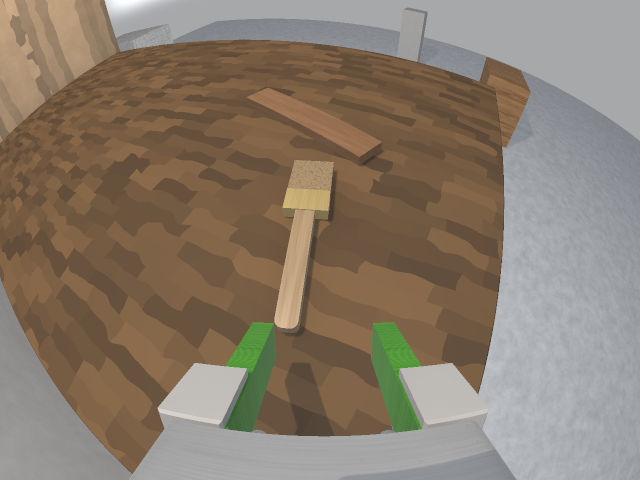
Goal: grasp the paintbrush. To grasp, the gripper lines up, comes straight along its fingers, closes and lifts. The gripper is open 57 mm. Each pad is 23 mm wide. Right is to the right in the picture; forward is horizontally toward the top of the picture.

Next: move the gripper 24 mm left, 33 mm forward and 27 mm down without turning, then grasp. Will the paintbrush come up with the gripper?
No
